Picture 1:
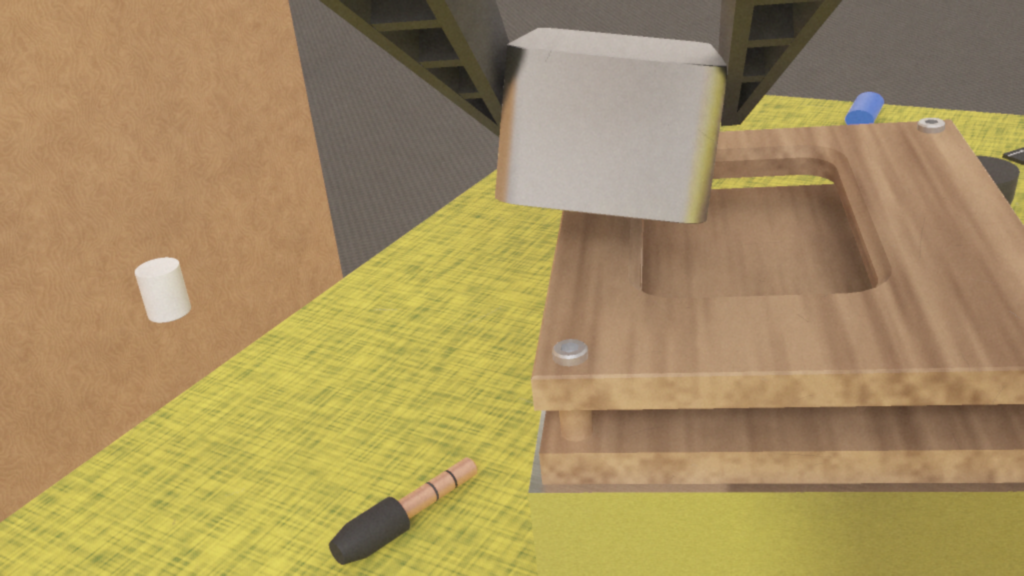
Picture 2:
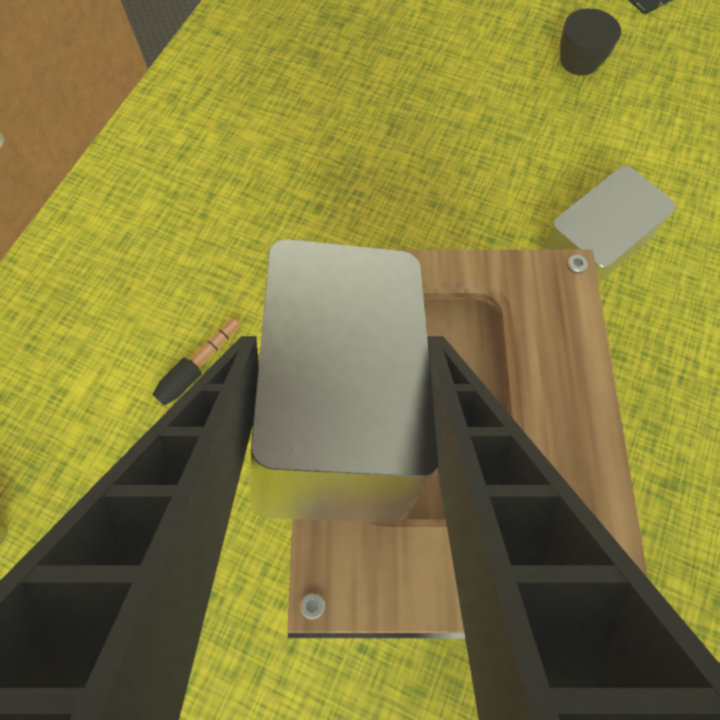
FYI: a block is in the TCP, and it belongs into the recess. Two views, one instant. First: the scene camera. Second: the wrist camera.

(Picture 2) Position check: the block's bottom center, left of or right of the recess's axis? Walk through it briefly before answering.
Bottom at (332, 404), recess at (435, 395)
Gap along the axis ≈ 9.9 mm
Pushed straight in, it lands at (333, 417)
Its miss has a component of 98.0 px left
Scale that way ≈ 3.98 px/mm
Offset = 98.0 / 3.98 = 24.6 mm
=> Left

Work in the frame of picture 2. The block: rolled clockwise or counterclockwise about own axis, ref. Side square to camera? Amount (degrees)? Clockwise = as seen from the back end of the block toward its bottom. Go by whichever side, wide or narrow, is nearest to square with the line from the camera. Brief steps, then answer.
Across its bottom, its midline runs from (258, 400) to (403, 409)
Square to the camera, that would run from (260, 387) to (403, 421)
So it's rolled about 11° counterclockwise
=> Counterclockwise, 11 deg

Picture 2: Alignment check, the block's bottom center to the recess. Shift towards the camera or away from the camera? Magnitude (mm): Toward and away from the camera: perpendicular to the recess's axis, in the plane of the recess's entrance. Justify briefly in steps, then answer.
Picture 2: bottom at (332, 404), recess at (435, 395)
Picture 1: bottom at (605, 181), recess at (747, 211)
Let g be the gap along the axis, d the offset away from picture 2's camera, and s the offset to the right in picture 2
s ≈ -24.6 mm
In picture 2 it looks -10.3 mm out along the axis: 0.34 g + 0.91 d + 0.22 s = -10.3
In picture 1 it looks 5.8 mm out along the axis: 0.91 g + 0.42 d - 0.03 s = 5.8
Solving: g = 9.7 mm, d = -9.0 mm
=> Away, 9.0 mm

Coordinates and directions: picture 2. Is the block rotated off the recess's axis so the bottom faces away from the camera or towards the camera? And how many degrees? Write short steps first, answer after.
If it were straight, the block would be seen about 18° from end-on
It's seen about 31° from end-on
Its back end leans 31 - 18 = 13° away from the camera, so its bottom points towards the camera
=> Towards, 13 deg

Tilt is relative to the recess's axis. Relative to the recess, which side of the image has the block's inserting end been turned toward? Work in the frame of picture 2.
Left
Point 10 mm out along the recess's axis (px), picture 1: (747, 161)
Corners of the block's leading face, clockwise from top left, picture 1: (528, 147), (693, 164), (708, 226), (491, 202)
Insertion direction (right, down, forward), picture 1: [0.10, 0.88, 0.47]
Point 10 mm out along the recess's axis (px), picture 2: (440, 381)
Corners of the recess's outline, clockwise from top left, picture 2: (358, 289), (502, 289), (525, 518), (357, 518)
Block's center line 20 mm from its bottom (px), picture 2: (343, 356)
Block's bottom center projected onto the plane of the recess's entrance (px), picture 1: (608, 230)

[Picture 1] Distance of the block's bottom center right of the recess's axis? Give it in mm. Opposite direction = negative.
-25.6
